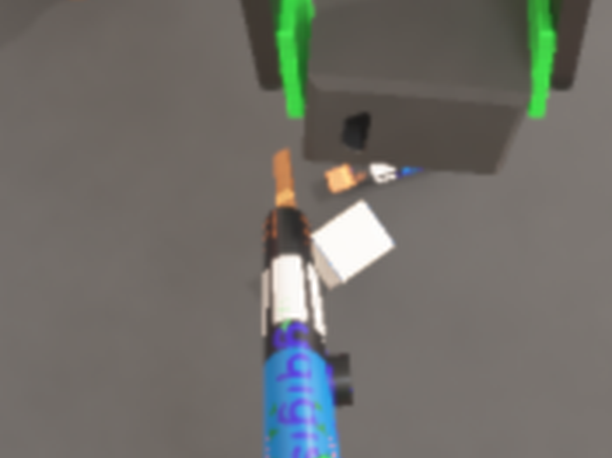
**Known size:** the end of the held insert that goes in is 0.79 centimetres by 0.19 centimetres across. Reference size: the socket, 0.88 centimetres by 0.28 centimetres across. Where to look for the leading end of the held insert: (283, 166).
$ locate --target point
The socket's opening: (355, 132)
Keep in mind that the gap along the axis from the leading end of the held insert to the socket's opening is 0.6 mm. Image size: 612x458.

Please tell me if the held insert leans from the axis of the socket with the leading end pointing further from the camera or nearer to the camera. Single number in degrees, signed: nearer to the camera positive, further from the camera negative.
-7

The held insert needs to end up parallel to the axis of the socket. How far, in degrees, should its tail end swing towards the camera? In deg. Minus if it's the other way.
-7

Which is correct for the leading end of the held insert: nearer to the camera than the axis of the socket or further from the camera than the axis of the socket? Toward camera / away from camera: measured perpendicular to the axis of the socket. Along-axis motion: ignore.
further

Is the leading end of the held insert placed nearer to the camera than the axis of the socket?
no

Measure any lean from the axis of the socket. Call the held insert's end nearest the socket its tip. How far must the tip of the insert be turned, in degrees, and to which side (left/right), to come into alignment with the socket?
6 degrees, right

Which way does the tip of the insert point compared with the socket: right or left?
Left

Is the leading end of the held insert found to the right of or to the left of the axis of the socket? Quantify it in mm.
left, 8.2 mm

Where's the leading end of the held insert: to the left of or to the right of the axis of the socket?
left

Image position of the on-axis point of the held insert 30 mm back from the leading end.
(297, 388)

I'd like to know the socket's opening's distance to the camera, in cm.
12.6 cm

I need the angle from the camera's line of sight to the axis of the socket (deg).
58°

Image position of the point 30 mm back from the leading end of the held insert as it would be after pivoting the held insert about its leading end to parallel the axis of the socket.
(267, 400)

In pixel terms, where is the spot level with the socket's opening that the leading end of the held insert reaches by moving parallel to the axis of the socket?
(284, 162)

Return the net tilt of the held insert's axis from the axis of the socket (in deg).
9°
